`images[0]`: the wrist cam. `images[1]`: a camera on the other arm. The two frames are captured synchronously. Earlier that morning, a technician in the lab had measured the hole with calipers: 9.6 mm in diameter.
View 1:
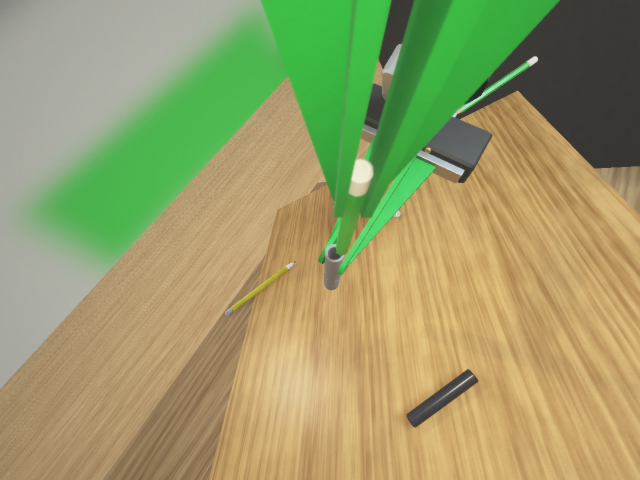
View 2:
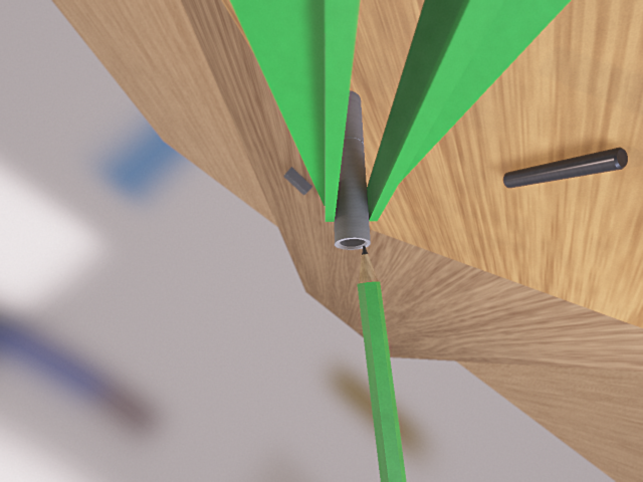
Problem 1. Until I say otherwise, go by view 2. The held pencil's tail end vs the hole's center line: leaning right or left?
right

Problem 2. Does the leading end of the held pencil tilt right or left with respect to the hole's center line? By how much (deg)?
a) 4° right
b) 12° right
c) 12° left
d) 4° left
d

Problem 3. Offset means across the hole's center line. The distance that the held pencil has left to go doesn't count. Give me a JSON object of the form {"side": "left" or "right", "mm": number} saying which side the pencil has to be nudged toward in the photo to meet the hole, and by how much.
{"side": "left", "mm": 4}

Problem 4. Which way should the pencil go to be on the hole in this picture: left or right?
left

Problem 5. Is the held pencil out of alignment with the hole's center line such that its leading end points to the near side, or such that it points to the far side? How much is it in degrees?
10° to the near side
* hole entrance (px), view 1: (334, 253)
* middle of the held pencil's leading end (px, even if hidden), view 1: (340, 254)
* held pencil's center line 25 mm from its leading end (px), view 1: (342, 245)
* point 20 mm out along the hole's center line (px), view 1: (335, 240)
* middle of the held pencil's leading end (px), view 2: (363, 245)
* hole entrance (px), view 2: (352, 244)
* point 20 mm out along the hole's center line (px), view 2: (354, 296)
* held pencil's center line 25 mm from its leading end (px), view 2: (372, 313)
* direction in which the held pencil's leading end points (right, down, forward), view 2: [-0.10, -0.98, 0.20]
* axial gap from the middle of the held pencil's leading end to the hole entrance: 1 mm
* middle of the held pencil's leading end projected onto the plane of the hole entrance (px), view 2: (363, 243)
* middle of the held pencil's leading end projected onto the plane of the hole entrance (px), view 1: (340, 255)

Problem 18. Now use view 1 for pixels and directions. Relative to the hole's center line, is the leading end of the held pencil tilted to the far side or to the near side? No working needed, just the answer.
far side

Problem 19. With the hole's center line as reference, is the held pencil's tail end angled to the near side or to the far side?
near side
